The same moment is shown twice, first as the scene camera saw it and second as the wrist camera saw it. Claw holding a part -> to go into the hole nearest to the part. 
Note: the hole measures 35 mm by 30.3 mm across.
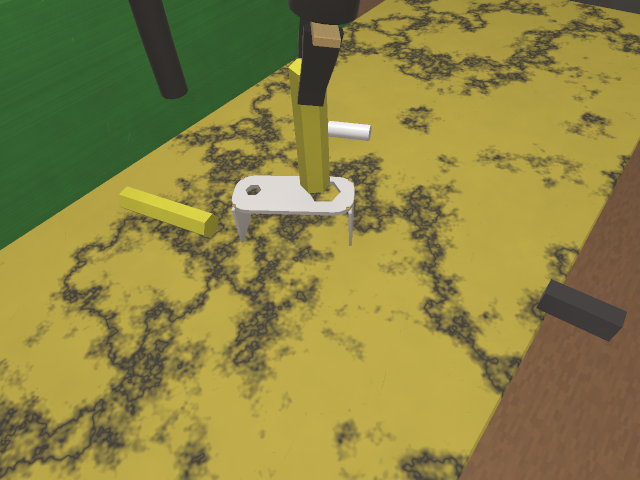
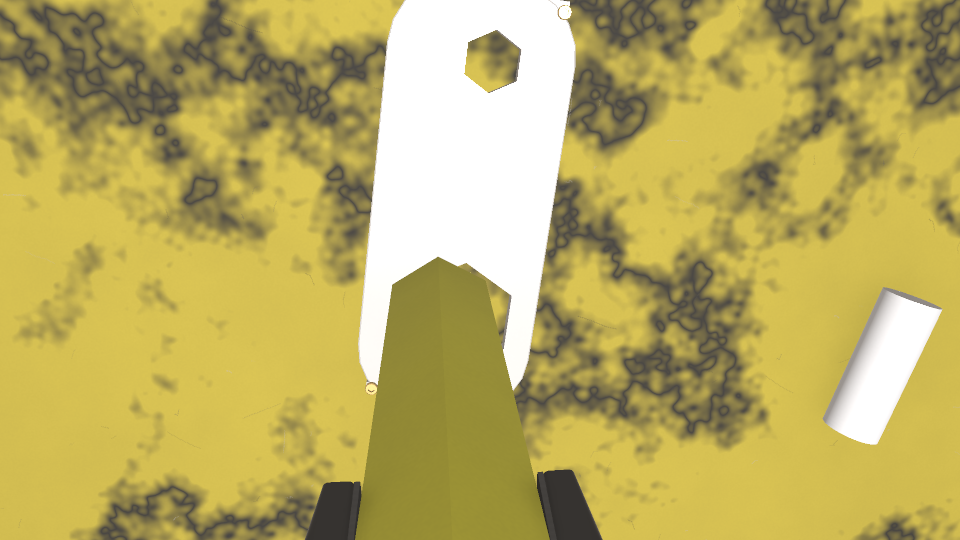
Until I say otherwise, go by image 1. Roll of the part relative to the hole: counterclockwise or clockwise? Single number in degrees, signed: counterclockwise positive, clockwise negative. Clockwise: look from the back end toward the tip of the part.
9
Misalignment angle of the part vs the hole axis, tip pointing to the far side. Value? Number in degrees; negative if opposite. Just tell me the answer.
0
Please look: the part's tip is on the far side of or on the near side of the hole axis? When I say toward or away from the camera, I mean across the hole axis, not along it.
Near side
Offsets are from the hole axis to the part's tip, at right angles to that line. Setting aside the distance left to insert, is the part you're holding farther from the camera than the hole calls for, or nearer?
Nearer
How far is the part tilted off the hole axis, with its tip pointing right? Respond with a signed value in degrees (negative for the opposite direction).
-1
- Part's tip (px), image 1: x=315, y=183
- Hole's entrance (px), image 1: x=324, y=191
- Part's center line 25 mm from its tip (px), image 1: x=313, y=164
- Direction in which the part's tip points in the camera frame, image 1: [0.04, 0.65, 0.76]
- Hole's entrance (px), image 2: x=459, y=317
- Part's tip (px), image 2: x=440, y=307
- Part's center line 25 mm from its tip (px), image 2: x=441, y=341
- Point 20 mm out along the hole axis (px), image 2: x=461, y=340
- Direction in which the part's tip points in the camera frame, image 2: [-0.06, -0.29, 0.96]
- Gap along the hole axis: 16.5 mm
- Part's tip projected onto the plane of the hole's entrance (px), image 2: x=439, y=290
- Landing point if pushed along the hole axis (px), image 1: x=316, y=195
